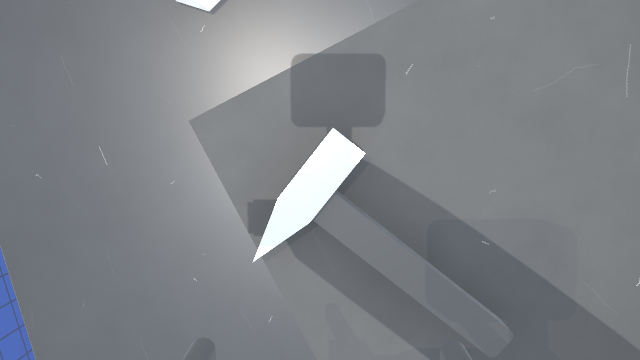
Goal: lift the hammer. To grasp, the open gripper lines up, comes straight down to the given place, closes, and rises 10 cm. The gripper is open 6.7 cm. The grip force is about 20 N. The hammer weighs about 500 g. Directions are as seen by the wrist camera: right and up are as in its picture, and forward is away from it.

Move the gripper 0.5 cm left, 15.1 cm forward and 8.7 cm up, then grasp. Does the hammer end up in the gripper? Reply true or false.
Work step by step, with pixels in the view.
Open fingertips: (265, 128) and (365, 128)
Their height above the table: 1.5 cm
Way in: clear.
The fingers overlap it by 1.1 cm from their tips.
They only catch its edge, so the first finger pushes it aside.
Answer: false
